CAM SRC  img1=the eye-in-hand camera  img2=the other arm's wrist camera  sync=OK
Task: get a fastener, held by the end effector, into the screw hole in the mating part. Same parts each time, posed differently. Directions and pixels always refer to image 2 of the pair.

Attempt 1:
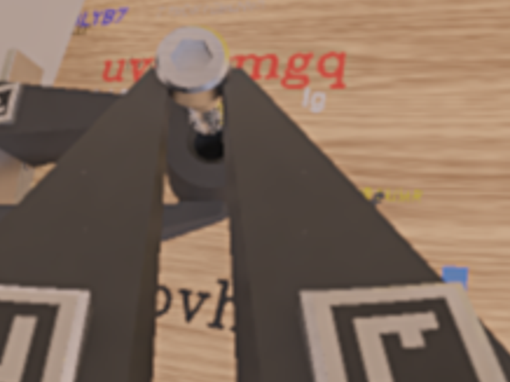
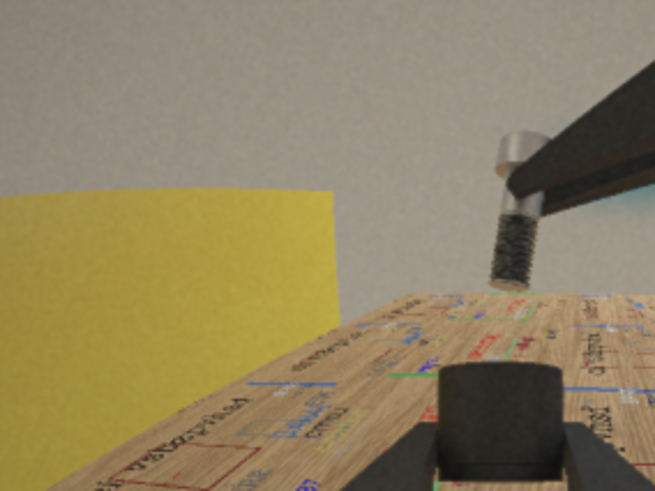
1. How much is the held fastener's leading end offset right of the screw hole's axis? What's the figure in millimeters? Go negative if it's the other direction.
1.9

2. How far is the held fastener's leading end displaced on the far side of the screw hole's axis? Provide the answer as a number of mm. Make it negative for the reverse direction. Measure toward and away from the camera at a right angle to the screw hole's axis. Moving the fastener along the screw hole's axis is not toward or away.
-1.1

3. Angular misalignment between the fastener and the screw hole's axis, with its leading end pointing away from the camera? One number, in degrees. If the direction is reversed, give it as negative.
6
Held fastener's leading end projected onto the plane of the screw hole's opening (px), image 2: (508, 371)

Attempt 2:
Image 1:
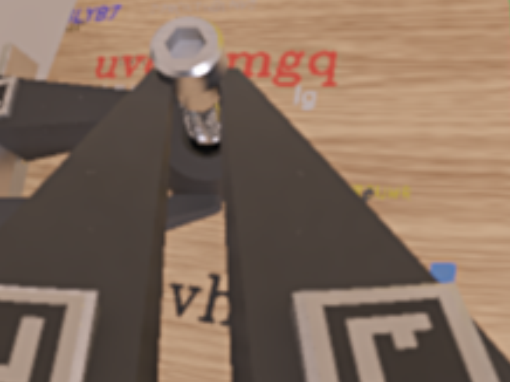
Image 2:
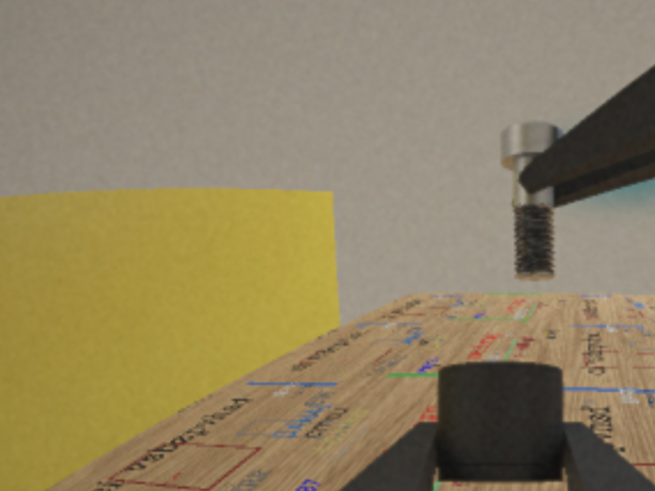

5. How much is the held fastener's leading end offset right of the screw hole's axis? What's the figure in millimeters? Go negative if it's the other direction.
8.2

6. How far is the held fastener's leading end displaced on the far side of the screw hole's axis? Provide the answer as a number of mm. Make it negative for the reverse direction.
0.5

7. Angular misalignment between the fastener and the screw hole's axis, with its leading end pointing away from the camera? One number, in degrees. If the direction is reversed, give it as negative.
10
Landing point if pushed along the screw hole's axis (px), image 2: (536, 372)

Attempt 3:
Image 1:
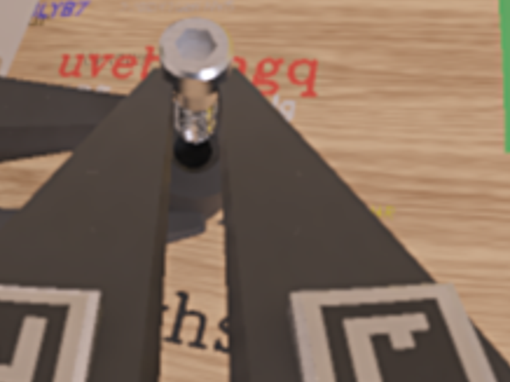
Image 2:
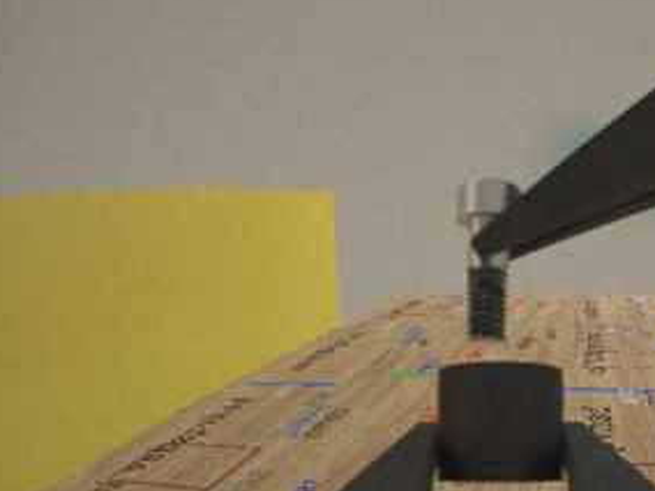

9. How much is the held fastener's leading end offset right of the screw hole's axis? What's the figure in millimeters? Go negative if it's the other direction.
-3.2

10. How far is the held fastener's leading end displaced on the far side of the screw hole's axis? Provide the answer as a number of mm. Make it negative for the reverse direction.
-0.5

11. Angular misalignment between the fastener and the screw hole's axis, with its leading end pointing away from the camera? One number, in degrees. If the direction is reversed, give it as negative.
6
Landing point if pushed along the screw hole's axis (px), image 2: (486, 371)

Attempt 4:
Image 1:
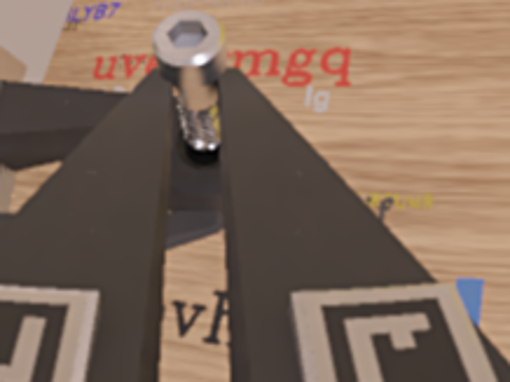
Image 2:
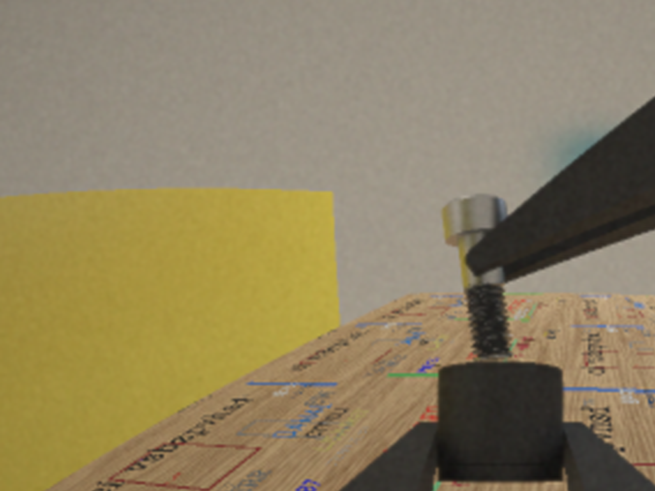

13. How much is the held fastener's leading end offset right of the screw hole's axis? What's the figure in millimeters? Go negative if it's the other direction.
-1.6

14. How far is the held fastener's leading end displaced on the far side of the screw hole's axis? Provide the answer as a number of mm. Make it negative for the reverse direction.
-0.1

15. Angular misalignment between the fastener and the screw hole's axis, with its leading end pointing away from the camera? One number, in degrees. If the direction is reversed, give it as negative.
7
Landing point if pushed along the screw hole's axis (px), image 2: (493, 372)

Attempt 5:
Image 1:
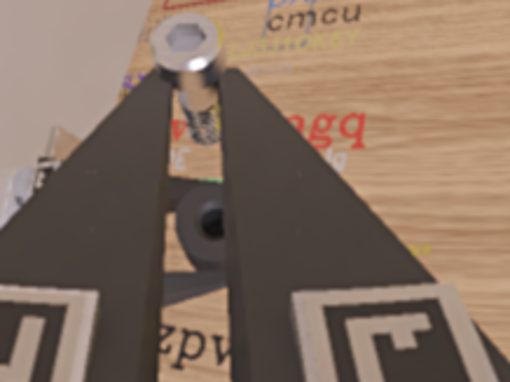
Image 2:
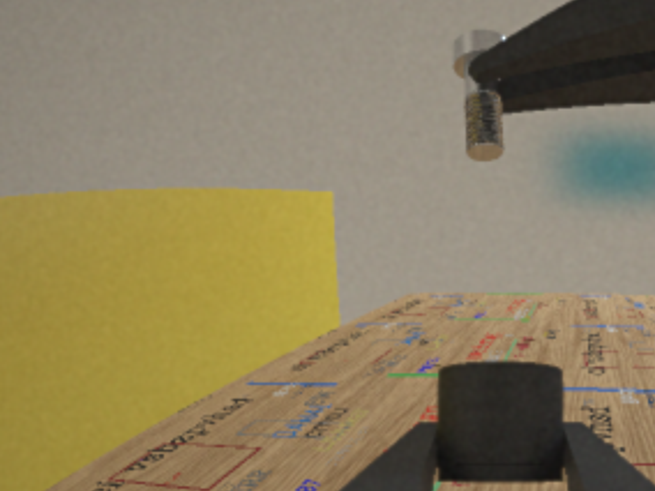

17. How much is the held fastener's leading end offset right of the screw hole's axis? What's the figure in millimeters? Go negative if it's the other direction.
-3.9

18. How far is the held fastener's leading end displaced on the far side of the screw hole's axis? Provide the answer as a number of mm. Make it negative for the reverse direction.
2.5

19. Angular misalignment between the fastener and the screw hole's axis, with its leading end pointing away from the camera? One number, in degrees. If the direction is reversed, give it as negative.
2
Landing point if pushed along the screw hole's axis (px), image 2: (483, 373)

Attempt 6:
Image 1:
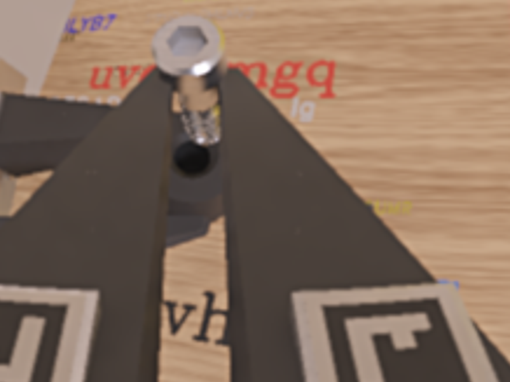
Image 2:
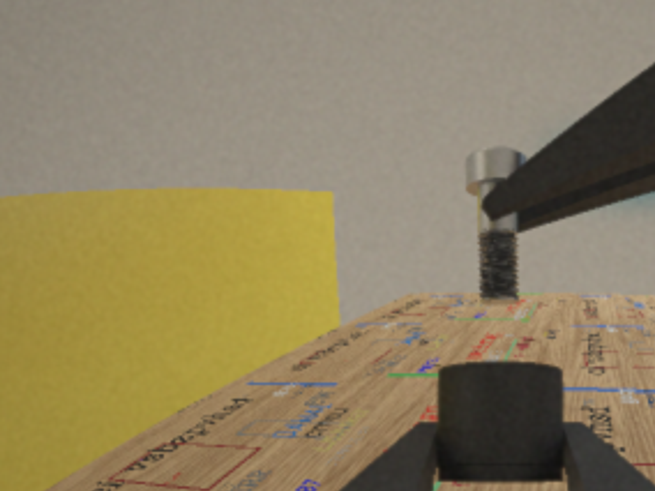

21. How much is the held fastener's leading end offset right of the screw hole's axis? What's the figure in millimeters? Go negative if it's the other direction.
-0.2

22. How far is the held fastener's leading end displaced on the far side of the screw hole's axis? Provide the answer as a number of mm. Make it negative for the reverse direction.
3.5

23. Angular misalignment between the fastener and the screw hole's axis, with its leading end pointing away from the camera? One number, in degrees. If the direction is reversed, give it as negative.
8
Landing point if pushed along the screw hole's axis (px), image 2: (499, 374)
